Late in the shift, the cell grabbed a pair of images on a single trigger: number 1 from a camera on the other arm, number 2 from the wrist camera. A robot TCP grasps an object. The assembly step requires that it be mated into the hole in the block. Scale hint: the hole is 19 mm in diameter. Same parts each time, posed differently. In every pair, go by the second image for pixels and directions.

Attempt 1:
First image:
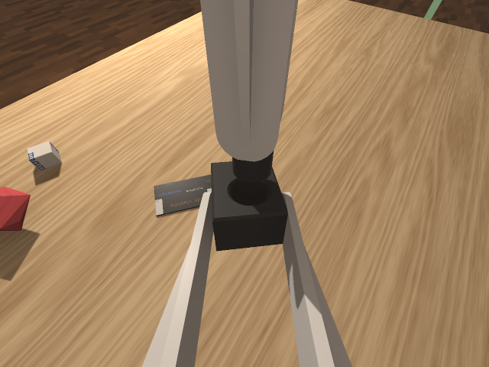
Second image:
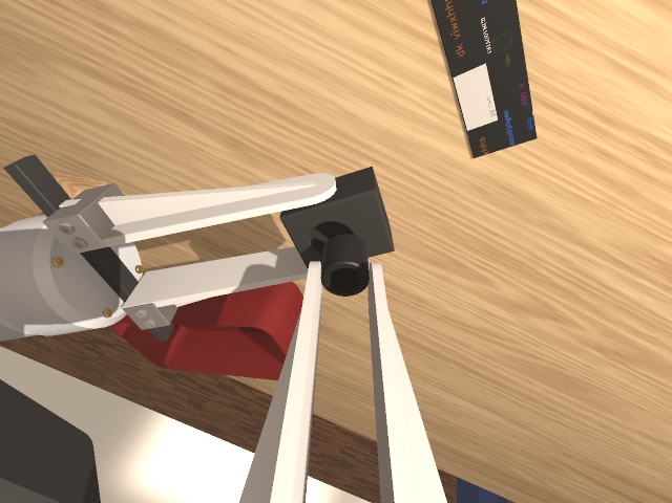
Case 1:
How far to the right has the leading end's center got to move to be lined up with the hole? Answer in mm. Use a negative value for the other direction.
-6
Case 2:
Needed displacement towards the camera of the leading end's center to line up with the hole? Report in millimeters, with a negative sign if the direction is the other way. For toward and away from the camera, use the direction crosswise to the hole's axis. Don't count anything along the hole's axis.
0
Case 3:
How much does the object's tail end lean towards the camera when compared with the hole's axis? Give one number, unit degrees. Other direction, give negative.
-1
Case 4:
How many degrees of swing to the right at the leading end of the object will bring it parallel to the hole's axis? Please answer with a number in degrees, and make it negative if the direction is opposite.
0
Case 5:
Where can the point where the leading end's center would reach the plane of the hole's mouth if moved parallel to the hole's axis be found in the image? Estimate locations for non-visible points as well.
(345, 241)

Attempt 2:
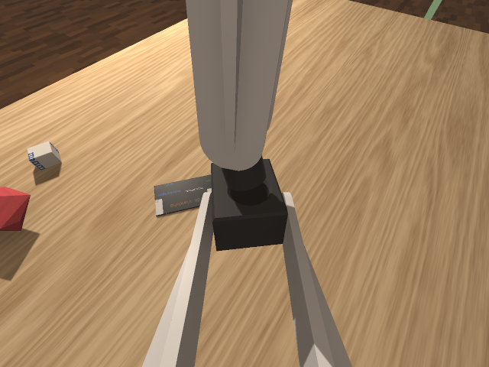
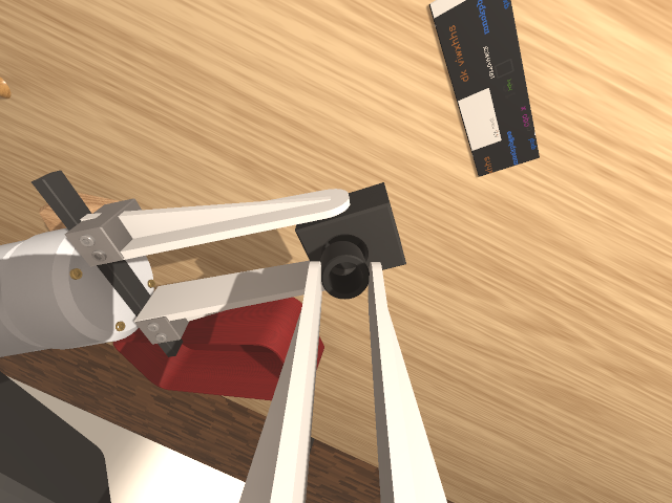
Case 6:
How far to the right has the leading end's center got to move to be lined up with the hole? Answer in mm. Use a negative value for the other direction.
1
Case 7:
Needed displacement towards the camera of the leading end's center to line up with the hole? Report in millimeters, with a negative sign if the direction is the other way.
-1
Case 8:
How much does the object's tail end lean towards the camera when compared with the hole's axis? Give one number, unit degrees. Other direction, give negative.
15
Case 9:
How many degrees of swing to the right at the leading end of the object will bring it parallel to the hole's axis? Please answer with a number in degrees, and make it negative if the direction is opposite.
5
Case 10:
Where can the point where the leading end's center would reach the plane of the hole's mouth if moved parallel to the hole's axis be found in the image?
(342, 251)

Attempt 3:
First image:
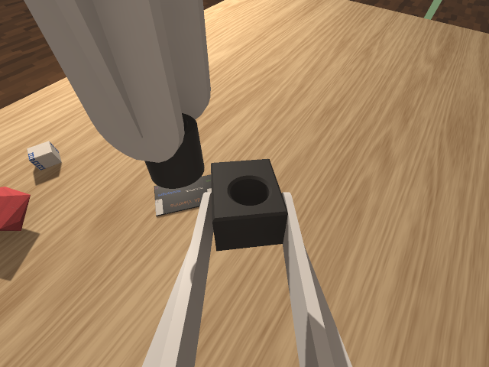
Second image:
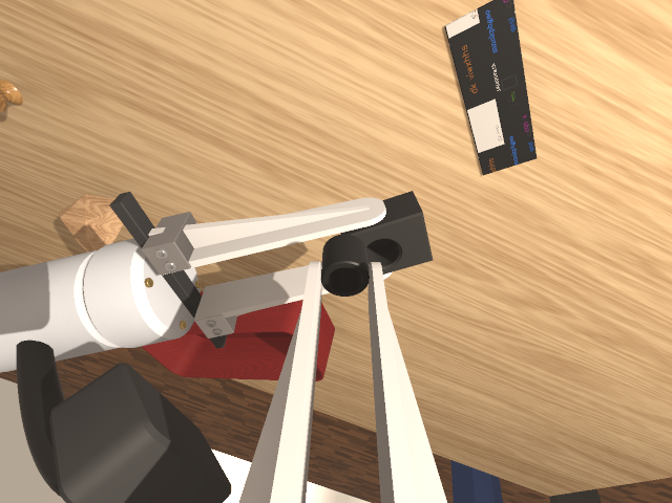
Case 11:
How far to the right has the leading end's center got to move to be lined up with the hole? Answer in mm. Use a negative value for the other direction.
17
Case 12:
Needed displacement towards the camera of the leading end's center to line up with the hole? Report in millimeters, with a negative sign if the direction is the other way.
-26
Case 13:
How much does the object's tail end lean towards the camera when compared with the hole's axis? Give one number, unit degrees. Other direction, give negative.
1
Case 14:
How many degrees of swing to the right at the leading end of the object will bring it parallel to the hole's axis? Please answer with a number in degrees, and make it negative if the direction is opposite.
-2
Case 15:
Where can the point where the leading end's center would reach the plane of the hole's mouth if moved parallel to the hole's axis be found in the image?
(341, 221)

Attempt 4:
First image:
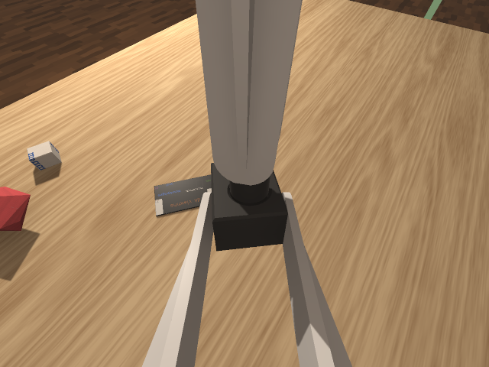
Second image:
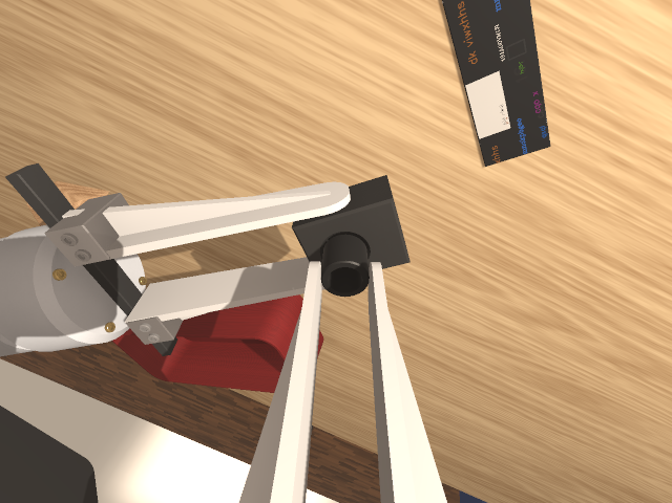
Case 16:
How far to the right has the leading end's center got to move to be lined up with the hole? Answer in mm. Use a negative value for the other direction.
0
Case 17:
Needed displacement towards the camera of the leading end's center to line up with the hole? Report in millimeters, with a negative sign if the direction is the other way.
0
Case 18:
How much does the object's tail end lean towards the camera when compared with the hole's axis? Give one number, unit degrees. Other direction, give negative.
0
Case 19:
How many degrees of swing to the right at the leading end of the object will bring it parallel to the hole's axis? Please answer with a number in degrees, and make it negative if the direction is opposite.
0
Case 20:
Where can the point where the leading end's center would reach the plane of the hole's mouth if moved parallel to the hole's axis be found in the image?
(345, 252)
